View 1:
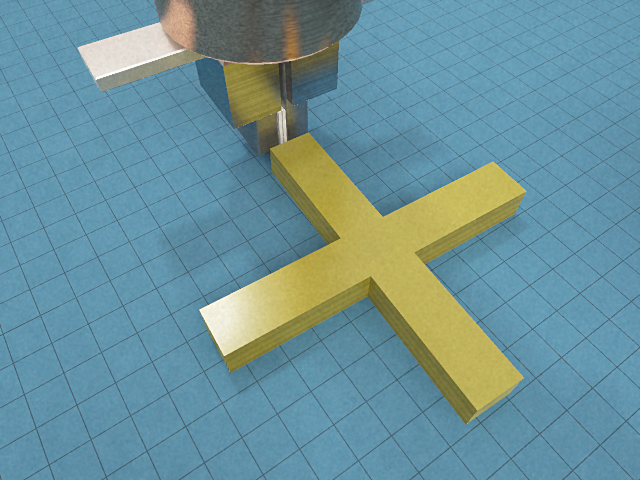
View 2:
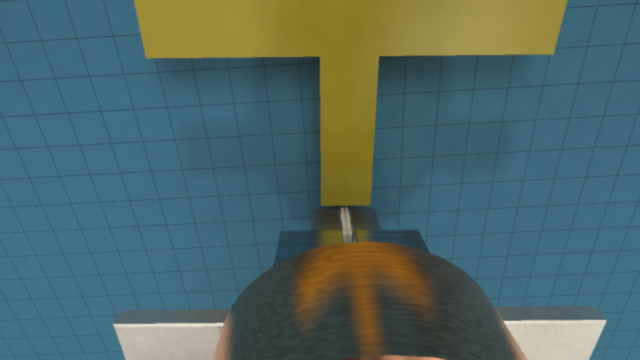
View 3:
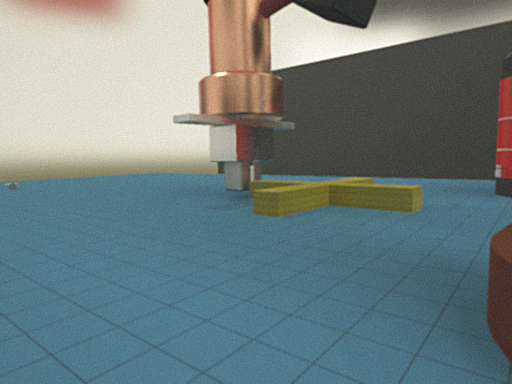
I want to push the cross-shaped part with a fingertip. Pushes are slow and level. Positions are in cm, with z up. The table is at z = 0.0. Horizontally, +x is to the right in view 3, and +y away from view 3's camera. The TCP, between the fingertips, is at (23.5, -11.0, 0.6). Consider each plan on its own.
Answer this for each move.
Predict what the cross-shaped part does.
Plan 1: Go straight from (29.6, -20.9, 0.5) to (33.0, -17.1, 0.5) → It slides, and turns counterclockwise by about 25° (seen from above).
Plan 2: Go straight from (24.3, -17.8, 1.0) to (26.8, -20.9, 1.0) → It slides, and turns counterclockwise by about 20° (seen from above).
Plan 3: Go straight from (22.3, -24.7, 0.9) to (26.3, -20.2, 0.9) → It slides along with almost no turn.
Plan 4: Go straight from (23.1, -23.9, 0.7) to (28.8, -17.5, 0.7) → It slides along with almost no turn.
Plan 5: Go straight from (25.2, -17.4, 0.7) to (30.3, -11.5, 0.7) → It slides, and turns clockwise by about 40° (seen from above).
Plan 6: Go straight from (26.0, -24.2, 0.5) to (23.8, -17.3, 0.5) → It slides, and turns clockwise by about 45° (seen from above).
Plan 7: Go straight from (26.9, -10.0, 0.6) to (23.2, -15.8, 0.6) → It slides, and turns counterclockwise by about 40° (seen from above).
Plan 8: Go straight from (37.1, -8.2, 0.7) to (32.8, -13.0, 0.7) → It slides along with almost no turn.
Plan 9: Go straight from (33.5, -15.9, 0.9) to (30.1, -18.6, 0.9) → It slides, and turns clockwise by about 20° (seen from above).
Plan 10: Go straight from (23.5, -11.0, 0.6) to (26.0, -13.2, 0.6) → It slides along with almost no turn.
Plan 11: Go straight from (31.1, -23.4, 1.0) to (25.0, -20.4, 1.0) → It slides, and turns clockwise by about 20° (seen from above).
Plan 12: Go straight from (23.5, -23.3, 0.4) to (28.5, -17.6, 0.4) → It slides along with almost no turn.
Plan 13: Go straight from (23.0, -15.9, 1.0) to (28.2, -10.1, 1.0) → It slides, and turns clockwise by about 40° (seen from above).
